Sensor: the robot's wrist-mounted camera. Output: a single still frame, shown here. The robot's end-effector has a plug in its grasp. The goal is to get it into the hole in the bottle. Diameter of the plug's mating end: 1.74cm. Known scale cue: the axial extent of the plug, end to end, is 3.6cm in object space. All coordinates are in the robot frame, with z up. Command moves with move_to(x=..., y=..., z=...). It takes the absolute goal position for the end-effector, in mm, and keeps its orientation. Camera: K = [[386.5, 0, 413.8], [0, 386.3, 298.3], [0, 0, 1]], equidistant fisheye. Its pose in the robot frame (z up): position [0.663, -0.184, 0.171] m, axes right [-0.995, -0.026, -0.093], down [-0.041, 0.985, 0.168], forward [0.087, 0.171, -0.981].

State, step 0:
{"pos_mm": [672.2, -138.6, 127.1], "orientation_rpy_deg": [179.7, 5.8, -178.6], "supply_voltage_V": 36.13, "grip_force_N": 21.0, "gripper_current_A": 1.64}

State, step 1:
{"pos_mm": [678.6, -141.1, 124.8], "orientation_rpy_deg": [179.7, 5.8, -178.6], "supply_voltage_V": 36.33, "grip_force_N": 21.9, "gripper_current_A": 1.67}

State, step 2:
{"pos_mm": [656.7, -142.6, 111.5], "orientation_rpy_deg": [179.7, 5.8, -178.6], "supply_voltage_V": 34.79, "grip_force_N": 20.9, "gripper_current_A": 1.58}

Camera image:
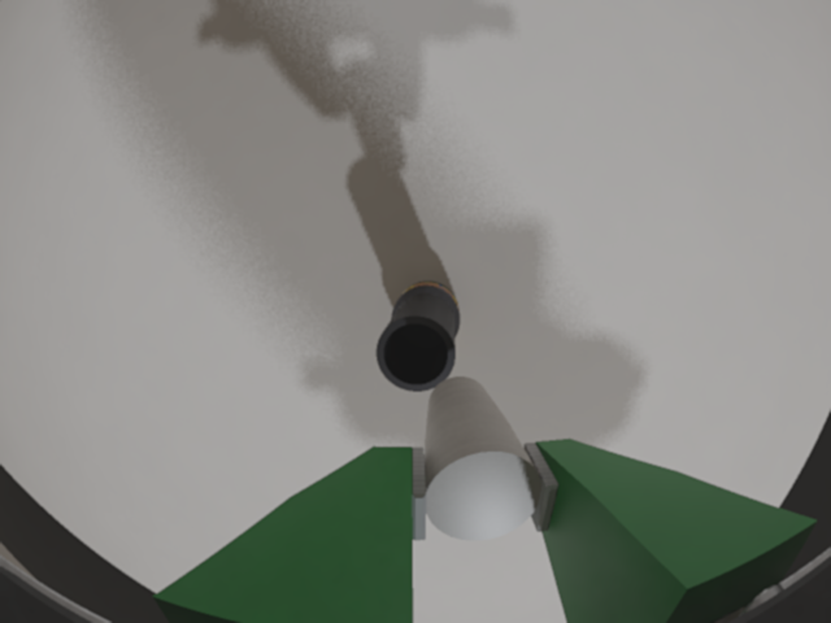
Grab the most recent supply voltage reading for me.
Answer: 34.79 V
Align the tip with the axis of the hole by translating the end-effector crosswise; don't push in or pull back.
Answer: move_to(x=668.6, y=-149.3, z=111.5)
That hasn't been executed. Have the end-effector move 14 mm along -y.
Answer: move_to(x=656.7, y=-156.6, z=111.5)
